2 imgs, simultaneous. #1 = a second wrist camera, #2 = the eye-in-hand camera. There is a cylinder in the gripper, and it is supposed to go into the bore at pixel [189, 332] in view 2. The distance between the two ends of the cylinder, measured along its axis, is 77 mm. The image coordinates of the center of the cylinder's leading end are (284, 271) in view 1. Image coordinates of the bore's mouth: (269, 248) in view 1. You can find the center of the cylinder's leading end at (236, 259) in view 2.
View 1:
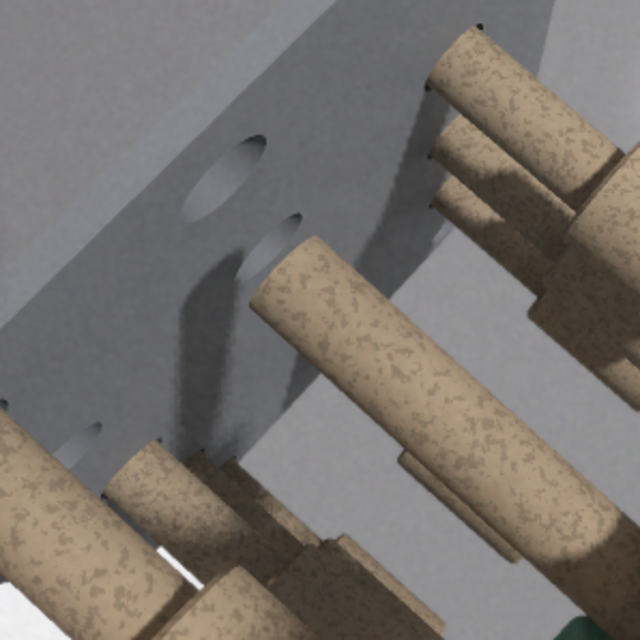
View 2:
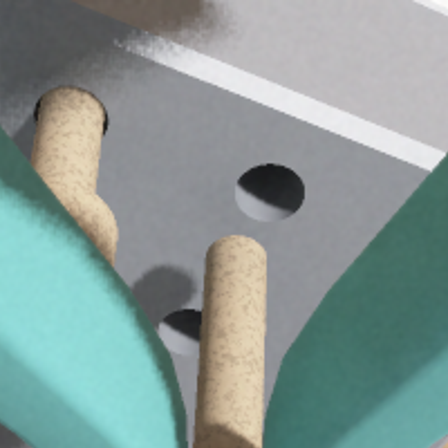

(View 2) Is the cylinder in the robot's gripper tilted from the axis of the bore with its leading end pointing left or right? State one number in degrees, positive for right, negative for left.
1.2
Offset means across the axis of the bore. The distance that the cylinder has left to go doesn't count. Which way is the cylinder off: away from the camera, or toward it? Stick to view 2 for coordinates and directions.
toward
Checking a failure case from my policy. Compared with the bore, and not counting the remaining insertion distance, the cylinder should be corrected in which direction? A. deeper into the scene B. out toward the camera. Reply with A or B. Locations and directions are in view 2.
A
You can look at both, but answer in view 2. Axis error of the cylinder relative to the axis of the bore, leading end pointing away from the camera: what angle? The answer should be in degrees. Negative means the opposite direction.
-1.4
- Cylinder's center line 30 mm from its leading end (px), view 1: (557, 520)
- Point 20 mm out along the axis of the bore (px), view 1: (421, 382)
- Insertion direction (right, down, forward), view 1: [-0.76, -0.65, 0.08]
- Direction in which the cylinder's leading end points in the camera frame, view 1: [-0.75, -0.66, 0.05]
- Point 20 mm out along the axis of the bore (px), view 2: (185, 435)
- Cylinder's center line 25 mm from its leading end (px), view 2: (229, 403)
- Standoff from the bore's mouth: 7.1 mm
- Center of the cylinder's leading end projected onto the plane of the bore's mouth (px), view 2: (236, 223)
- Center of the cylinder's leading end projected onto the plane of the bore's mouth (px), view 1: (219, 215)
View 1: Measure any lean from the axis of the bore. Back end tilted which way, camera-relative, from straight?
Away from the camera.
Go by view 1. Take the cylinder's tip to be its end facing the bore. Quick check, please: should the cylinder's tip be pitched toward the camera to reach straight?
No
